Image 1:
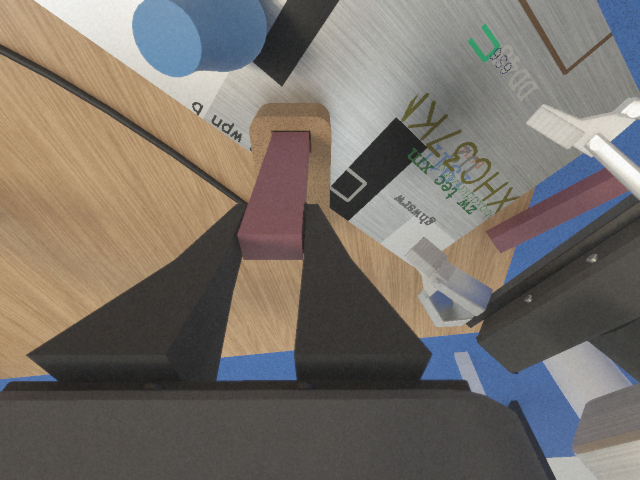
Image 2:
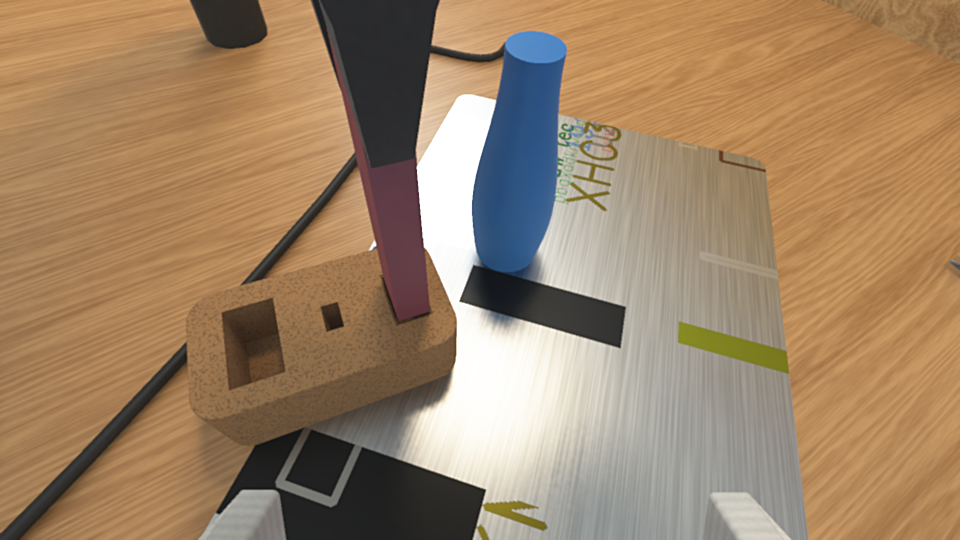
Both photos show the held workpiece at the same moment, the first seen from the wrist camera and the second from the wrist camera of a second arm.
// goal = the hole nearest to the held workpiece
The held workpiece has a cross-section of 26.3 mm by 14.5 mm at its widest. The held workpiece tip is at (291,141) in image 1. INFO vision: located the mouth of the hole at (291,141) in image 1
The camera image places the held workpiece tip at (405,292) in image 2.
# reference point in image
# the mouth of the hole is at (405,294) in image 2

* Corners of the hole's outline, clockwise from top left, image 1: (272,131), (309,131), (310,151), (274,151)
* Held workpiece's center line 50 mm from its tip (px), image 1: (285,172)
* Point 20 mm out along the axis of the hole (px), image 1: (289,152)
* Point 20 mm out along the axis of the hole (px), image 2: (401,268)
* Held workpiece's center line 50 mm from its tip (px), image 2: (393,219)
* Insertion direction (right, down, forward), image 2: [-0.05, 0.59, 0.81]
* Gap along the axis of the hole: 1 mm
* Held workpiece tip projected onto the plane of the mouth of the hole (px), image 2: (406,294)
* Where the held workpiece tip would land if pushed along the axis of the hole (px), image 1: (291,141)

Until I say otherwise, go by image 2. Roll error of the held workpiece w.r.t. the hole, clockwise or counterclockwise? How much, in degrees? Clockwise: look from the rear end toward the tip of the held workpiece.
0.0°

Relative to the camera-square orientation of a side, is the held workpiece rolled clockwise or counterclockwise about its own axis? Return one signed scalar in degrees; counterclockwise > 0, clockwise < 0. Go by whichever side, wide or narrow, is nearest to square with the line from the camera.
9.3
